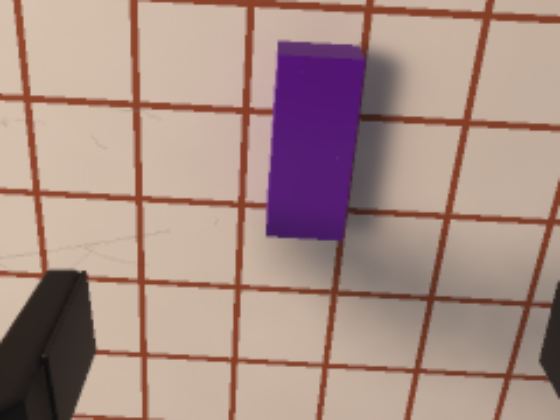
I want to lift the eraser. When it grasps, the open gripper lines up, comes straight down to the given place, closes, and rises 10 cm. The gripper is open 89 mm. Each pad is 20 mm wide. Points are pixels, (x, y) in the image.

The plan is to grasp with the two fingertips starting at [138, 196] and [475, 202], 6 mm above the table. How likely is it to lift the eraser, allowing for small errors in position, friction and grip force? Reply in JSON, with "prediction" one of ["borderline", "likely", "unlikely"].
{"prediction": "likely"}
